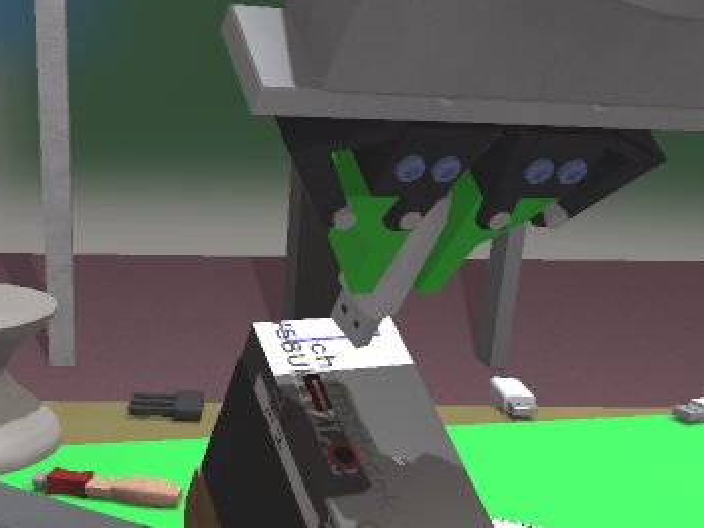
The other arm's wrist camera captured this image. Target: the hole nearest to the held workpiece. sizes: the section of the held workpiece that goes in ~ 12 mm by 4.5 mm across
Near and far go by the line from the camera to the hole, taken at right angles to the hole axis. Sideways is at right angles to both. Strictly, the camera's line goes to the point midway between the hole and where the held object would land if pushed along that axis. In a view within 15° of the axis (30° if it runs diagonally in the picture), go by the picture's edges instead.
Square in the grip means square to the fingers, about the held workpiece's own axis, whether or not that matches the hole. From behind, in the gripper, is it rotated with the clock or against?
against

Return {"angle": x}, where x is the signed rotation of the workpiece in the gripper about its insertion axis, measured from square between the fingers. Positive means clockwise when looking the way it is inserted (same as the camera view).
{"angle": -15}

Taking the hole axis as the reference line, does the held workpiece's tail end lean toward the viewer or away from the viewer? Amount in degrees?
away, 2 degrees

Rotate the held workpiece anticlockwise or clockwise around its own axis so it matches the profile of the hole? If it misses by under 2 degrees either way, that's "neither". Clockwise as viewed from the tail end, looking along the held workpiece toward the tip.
clockwise

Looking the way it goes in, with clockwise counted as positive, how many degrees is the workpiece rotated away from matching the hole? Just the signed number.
-15

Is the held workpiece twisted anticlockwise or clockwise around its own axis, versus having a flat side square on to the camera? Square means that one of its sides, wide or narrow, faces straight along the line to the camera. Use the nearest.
clockwise

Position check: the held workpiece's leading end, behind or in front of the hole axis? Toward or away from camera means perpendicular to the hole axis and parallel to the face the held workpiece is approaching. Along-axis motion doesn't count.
behind

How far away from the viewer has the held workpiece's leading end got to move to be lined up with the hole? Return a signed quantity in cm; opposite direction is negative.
-0.28
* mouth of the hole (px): [317, 392]
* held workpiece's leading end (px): [349, 330]
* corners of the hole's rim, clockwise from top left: [301, 375], [318, 373], [333, 409], [316, 410]
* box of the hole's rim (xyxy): [301, 373, 333, 410]
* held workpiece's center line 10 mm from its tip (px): [363, 301]
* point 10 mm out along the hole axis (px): [328, 366]
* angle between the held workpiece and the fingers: 6 degrees

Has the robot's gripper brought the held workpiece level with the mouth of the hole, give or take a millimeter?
no
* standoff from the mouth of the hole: 2.14 cm
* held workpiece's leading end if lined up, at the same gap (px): [342, 336]
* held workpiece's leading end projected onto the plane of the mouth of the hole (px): [323, 386]
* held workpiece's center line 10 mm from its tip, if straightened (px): [362, 301]
